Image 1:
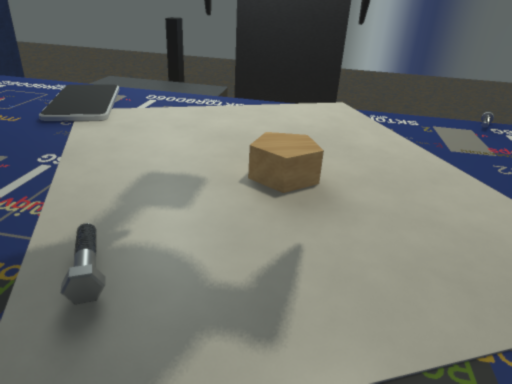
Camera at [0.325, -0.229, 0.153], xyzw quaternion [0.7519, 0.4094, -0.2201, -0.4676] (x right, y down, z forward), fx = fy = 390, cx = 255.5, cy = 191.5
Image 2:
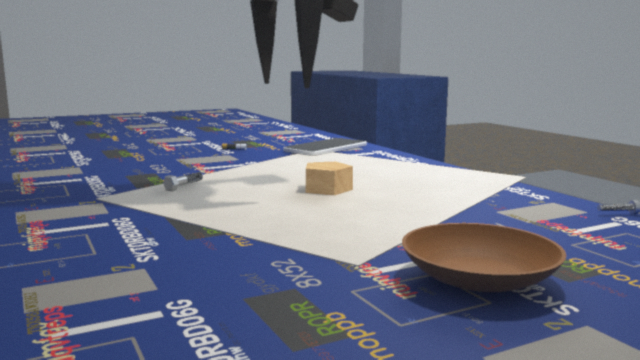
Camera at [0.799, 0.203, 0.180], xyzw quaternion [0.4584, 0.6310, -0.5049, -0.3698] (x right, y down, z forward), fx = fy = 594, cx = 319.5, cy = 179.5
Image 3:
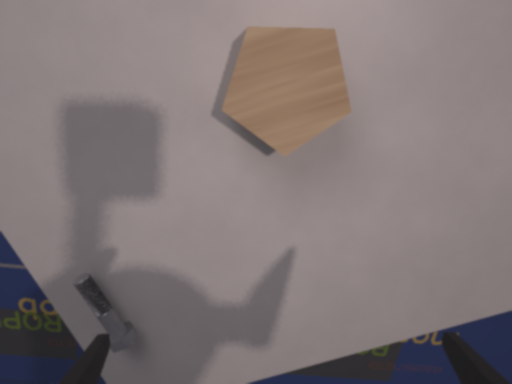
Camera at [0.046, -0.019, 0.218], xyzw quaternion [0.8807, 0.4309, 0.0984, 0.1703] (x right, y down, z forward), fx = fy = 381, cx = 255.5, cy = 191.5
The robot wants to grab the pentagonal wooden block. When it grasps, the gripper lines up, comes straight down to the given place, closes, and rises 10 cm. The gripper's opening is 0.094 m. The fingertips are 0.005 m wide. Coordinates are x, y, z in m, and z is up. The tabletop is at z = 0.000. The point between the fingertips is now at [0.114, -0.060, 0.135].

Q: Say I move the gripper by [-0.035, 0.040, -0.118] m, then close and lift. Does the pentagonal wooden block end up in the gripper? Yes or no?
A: Yes

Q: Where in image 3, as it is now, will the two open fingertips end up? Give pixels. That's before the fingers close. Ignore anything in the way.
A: [191, 87] and [373, 90]
